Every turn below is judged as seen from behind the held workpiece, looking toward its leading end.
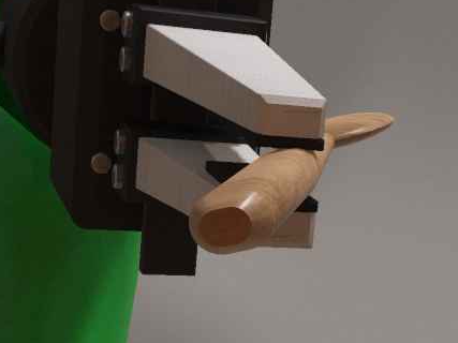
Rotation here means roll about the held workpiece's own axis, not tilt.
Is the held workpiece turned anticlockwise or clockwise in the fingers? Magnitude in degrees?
Clockwise, 19 degrees

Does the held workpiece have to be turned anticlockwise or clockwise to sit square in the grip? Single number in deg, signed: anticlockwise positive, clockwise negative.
19
